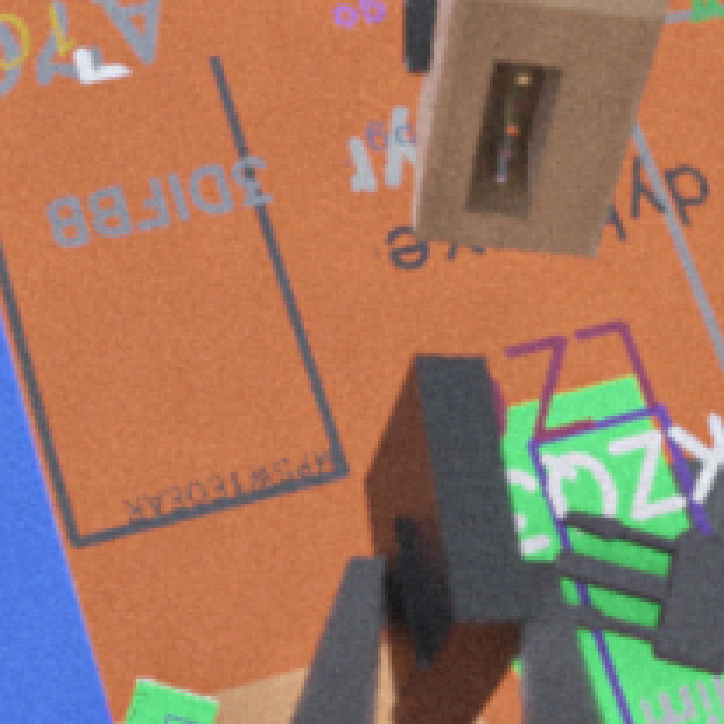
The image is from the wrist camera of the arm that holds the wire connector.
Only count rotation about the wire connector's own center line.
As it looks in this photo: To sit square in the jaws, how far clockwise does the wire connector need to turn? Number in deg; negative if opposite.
-14
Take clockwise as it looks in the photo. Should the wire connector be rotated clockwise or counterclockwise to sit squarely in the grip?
counterclockwise
